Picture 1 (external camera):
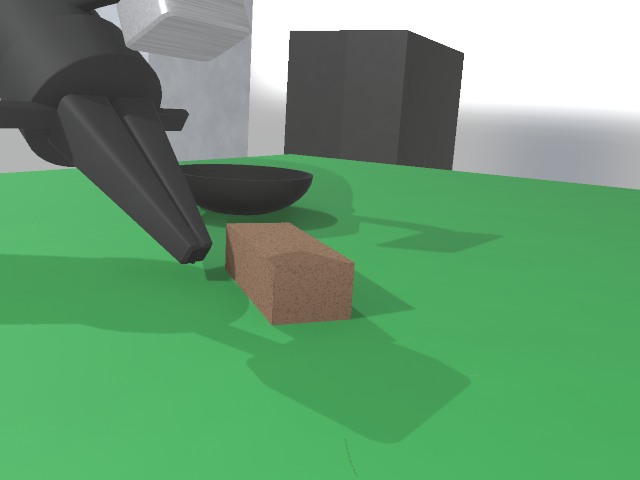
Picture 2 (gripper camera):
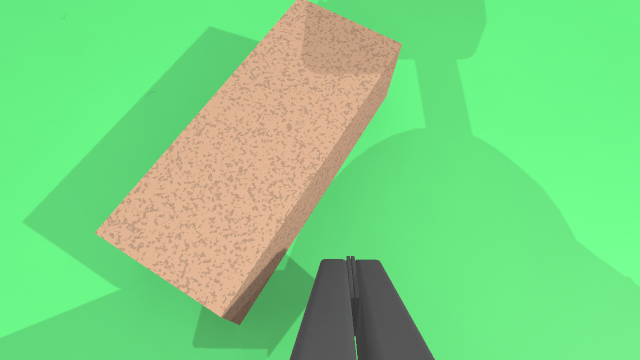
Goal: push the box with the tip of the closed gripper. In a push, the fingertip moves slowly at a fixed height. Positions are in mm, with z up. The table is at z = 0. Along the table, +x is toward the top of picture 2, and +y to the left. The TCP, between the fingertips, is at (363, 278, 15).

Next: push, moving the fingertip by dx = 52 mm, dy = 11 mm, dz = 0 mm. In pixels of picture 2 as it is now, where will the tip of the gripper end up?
(308, 107)

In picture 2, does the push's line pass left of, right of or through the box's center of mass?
Right of it

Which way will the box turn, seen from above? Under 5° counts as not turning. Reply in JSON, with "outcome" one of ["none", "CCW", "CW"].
{"outcome": "CCW"}

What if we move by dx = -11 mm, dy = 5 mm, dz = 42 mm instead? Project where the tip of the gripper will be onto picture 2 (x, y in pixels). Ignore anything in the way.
(346, 296)

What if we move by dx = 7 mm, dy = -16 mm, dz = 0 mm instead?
(406, 249)

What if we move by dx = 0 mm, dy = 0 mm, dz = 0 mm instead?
(349, 274)

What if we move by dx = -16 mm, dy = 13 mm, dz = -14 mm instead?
(299, 341)

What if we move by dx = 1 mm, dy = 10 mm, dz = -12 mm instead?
(311, 279)
